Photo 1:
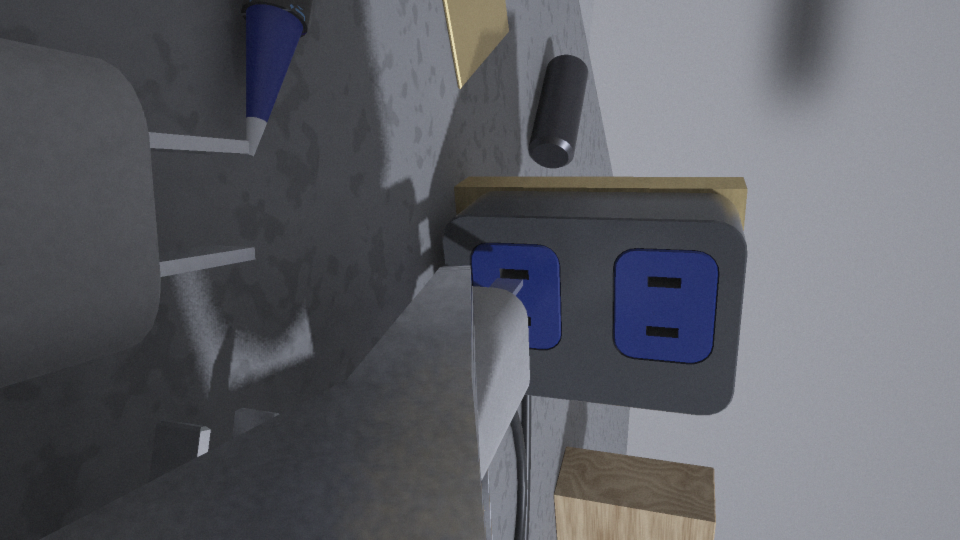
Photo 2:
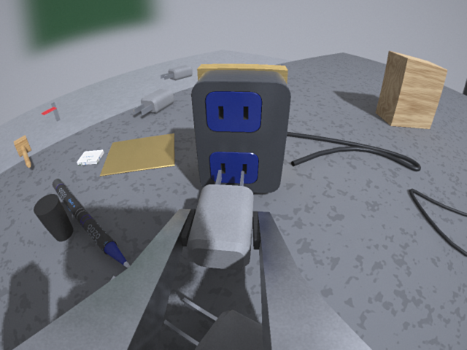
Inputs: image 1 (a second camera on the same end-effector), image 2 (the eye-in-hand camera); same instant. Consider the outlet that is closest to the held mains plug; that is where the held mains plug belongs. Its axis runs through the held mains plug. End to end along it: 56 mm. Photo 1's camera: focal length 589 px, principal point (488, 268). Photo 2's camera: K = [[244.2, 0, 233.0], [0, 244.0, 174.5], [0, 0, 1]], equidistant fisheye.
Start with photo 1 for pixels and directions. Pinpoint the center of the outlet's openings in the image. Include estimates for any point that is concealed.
(515, 297)
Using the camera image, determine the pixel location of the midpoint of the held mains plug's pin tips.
(511, 305)
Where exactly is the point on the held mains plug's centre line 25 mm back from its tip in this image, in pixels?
(476, 354)
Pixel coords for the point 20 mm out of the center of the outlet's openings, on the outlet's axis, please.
(491, 334)
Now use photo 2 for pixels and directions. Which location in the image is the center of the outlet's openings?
(233, 168)
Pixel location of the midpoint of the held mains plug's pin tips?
(231, 174)
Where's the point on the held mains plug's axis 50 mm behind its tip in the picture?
(219, 248)
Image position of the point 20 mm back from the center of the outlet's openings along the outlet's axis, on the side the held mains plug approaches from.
(231, 191)
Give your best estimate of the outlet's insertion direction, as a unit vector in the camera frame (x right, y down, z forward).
[0.06, -0.61, 0.79]
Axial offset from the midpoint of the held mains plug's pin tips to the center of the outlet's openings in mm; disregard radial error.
6.9 mm
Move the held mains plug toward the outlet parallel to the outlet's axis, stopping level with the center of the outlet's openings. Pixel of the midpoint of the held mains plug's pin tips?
(232, 167)
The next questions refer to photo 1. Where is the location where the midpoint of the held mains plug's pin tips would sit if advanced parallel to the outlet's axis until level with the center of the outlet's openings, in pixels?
(519, 294)
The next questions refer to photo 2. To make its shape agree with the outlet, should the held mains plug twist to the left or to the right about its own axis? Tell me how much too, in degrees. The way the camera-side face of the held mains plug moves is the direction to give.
left, 0.2°
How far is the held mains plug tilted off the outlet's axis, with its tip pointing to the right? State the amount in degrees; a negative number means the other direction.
1.6
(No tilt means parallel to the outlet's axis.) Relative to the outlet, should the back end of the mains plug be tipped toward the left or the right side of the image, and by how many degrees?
Toward the right side, 1.6 degrees
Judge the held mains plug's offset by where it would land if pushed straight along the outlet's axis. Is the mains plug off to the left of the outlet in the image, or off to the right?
It's off to the left.
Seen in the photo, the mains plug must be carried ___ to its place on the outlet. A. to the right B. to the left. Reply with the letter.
A
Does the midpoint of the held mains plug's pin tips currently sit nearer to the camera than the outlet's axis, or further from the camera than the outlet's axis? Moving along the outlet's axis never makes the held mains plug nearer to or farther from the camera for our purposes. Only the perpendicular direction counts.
nearer
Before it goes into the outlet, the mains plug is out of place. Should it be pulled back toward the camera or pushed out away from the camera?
Pushed out
